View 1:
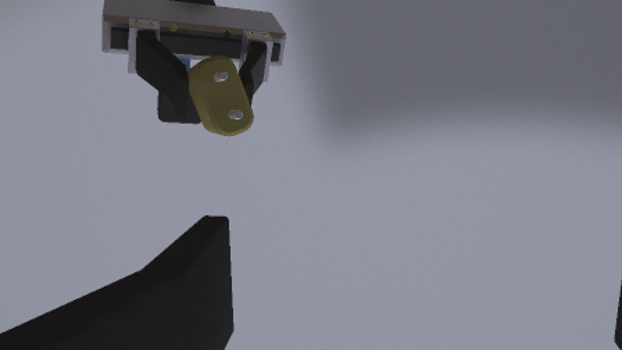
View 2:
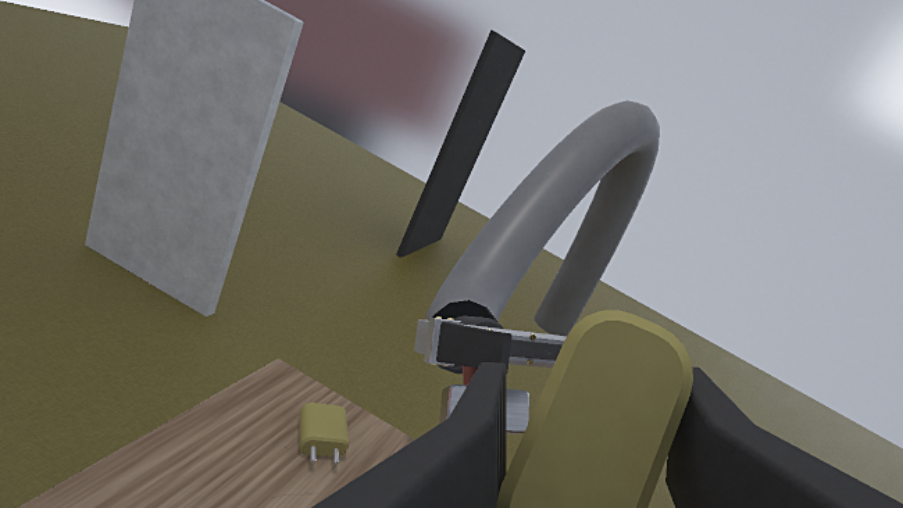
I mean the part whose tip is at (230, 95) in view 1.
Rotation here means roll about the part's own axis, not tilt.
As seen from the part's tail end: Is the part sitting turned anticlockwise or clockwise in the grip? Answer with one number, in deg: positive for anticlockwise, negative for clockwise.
-23
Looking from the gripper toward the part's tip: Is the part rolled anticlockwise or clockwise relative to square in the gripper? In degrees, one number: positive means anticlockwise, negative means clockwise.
-23
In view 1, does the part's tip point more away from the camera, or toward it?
Toward
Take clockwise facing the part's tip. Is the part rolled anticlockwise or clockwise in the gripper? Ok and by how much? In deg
Anticlockwise, 23 degrees
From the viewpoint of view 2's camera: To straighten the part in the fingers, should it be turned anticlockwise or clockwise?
Anticlockwise
